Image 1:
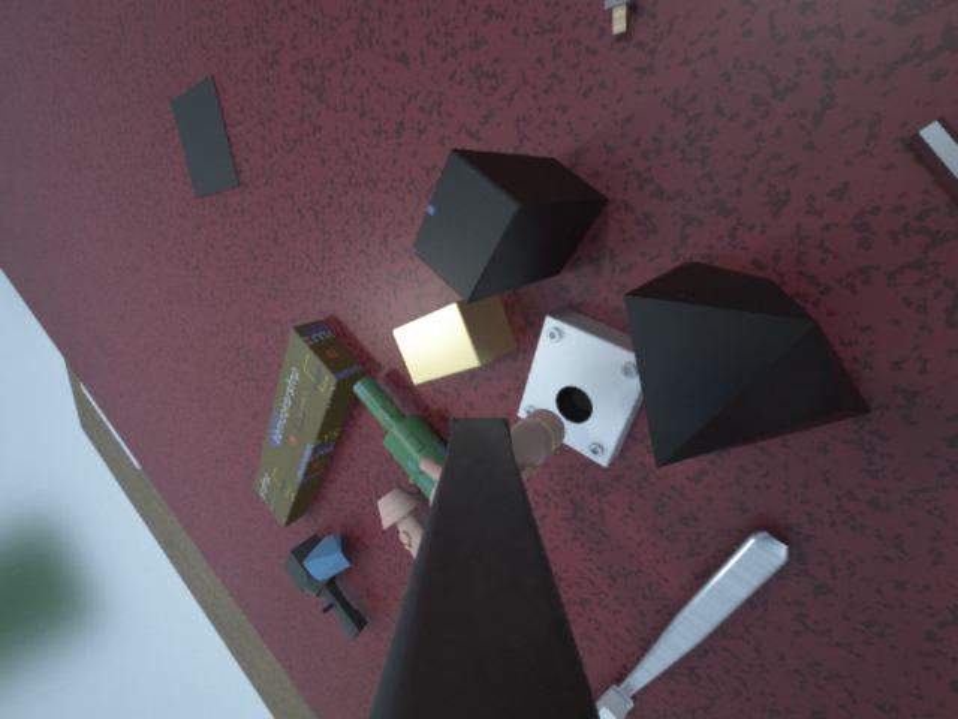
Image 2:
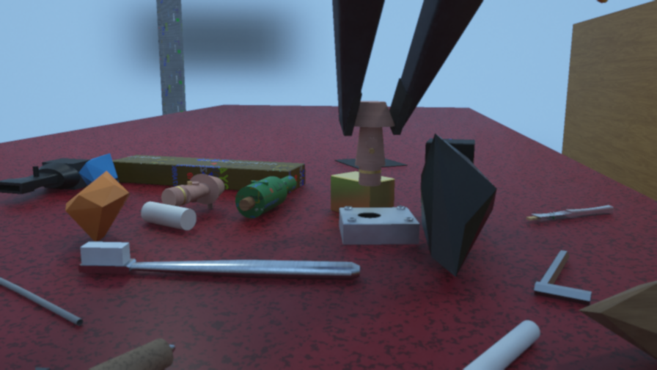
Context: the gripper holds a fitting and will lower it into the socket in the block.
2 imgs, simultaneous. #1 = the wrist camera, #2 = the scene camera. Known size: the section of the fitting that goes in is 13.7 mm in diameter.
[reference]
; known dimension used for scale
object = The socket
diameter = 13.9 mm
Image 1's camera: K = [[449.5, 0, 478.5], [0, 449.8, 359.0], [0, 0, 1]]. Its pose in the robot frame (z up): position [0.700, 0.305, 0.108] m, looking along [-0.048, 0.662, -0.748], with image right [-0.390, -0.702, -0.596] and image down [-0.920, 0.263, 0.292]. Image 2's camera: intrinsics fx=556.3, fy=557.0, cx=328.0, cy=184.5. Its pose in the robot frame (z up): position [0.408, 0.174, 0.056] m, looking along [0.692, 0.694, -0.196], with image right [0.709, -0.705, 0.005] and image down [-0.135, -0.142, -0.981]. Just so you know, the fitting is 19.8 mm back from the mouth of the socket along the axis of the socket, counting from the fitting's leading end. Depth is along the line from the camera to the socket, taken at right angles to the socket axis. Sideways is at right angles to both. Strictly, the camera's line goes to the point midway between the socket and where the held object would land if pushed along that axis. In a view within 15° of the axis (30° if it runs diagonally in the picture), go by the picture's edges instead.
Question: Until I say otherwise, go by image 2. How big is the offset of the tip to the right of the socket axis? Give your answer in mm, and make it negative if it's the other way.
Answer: -0.1
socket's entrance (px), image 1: (573, 404)
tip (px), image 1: (547, 427)
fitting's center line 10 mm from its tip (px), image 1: (532, 440)
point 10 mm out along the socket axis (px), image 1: (560, 415)
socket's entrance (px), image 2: (369, 215)
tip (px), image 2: (369, 184)
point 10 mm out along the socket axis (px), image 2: (369, 199)
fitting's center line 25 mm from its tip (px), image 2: (370, 143)
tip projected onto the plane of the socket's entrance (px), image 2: (369, 215)
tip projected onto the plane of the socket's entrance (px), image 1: (573, 405)
